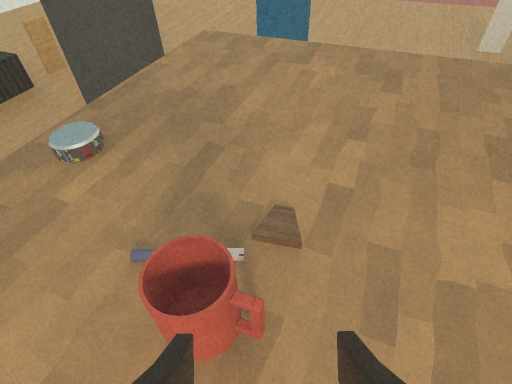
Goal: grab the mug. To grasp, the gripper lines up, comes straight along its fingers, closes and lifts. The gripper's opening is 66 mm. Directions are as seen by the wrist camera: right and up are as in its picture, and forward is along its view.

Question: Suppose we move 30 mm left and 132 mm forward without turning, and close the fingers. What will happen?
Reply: It's held firmly, and lifts cleanly.

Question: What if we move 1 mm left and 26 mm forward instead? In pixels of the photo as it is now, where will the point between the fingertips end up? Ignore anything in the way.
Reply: (261, 332)

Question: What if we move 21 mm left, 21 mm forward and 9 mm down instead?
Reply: (224, 354)

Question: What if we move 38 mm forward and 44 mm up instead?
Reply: (263, 248)
